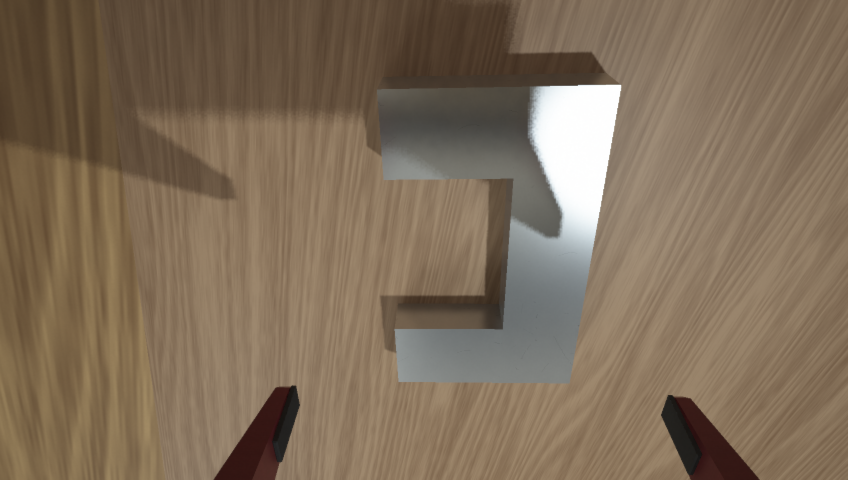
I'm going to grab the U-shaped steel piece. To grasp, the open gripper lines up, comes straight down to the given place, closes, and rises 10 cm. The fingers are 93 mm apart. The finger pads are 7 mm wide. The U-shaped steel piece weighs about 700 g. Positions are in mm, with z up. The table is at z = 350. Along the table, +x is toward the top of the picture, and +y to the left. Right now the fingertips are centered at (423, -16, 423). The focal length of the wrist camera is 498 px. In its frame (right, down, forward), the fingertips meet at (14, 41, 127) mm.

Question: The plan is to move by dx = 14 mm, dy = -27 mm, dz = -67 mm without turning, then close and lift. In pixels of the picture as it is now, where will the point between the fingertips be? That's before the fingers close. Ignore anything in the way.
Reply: (545, 227)

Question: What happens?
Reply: It's held firmly, and lifts cleanly.

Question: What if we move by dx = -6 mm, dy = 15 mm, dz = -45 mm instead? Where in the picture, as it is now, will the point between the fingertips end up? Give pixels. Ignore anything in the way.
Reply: (427, 307)

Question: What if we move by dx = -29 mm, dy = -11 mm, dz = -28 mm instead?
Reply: (503, 396)

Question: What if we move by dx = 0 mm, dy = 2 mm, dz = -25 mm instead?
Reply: (467, 333)

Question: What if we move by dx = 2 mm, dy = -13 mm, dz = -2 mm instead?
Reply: (528, 388)

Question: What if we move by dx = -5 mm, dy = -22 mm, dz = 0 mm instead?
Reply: (562, 414)

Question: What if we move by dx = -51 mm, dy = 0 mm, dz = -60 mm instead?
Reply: (463, 371)

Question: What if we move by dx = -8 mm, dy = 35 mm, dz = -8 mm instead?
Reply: (351, 392)

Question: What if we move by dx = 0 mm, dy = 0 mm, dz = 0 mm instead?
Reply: (477, 399)
